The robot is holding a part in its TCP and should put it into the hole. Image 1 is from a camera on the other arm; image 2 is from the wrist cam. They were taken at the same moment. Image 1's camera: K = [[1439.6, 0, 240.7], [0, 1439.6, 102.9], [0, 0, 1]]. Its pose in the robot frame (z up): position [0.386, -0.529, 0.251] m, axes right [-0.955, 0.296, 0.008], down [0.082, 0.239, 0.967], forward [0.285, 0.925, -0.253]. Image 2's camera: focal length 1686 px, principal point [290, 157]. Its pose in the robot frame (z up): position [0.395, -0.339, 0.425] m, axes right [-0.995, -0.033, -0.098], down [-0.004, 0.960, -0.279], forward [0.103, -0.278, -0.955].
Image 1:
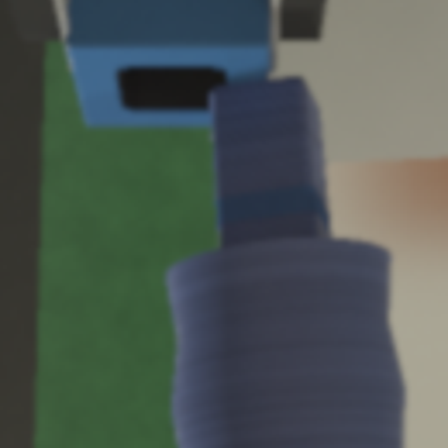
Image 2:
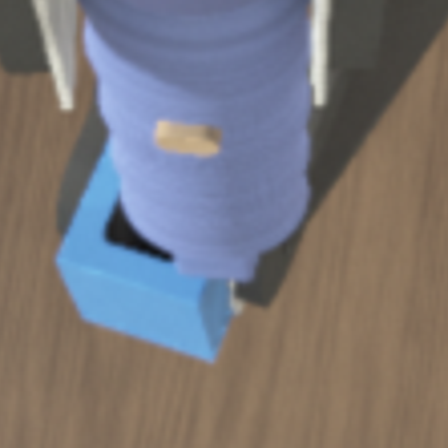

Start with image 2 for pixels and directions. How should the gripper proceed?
Swing the part's tail end 3° to the left and 2° away from the viewer, pivoting on its tip. Turn it 14° clockwise, as seen from its tail end. Move the part 7 mm to the left and 7 mm away from the viewer. Then push it straight in.
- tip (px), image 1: [266, 98]
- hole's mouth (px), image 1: [172, 89]
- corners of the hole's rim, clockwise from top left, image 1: [113, 66], [227, 66], [228, 111], [122, 111]
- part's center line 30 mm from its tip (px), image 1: [287, 383]
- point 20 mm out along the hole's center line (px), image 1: [168, 274]
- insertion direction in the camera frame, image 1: [0.00, -0.91, 0.41]
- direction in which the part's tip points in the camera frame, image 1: [-0.06, -0.91, 0.40]
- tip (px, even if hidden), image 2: [219, 243]
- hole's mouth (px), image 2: [154, 215]
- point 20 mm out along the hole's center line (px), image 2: [133, 150]
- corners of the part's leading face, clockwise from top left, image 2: [188, 206], [259, 213], [251, 281], [178, 273]
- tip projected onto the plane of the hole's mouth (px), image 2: [219, 244]
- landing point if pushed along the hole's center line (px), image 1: [266, 94]

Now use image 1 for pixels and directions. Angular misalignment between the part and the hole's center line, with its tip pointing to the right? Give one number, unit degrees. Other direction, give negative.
-4

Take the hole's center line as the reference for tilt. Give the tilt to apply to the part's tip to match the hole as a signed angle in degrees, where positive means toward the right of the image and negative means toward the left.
+4°
